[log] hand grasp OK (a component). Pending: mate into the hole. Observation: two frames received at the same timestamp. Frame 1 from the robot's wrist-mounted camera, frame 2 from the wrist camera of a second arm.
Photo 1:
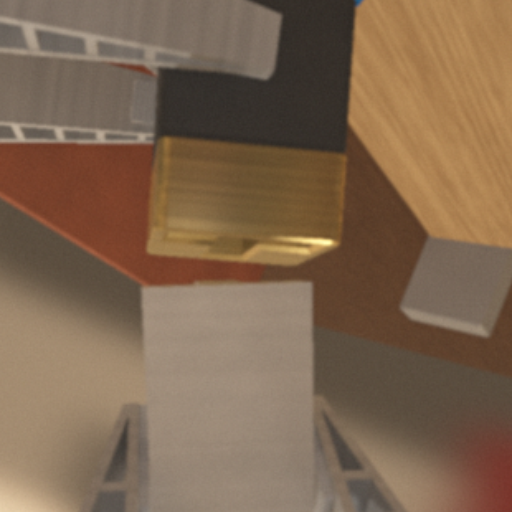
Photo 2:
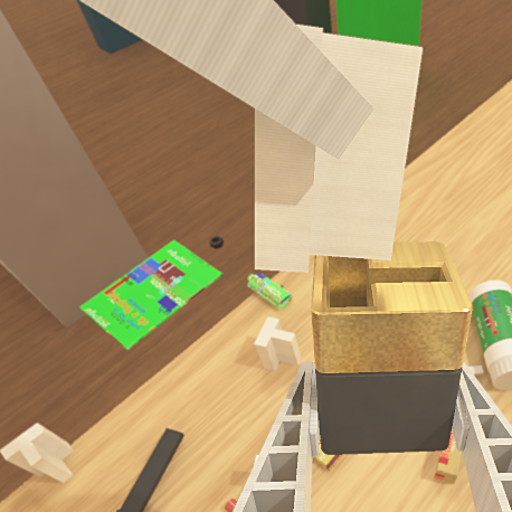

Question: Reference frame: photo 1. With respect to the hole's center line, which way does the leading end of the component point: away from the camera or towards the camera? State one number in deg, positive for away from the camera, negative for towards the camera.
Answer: -7
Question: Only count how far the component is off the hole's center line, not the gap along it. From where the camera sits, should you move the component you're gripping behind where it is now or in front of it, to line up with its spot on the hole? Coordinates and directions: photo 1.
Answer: Behind
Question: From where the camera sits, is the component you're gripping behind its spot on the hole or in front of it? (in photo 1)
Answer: In front
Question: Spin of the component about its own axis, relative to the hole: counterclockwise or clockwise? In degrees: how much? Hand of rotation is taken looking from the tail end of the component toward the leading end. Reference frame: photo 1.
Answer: Counterclockwise, 3 degrees
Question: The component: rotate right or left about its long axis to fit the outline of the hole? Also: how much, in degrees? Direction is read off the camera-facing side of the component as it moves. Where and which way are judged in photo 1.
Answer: Right, 3 degrees
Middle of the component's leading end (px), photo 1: x=220, y=282
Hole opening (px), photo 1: x=234, y=249
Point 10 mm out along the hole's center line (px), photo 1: x=231, y=297
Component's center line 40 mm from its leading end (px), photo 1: x=225, y=486
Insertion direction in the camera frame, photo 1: [0.06, -1.00, -0.02]
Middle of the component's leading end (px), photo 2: x=325, y=249
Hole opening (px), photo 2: x=386, y=272
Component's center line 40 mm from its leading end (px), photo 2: x=341, y=41
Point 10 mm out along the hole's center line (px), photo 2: x=387, y=234
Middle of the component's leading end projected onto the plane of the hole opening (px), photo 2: x=327, y=282
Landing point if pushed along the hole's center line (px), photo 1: x=222, y=237
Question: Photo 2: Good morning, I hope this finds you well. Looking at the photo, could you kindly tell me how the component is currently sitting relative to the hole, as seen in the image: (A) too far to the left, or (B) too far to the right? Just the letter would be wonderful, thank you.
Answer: A
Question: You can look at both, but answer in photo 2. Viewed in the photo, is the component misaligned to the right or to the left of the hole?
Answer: Left
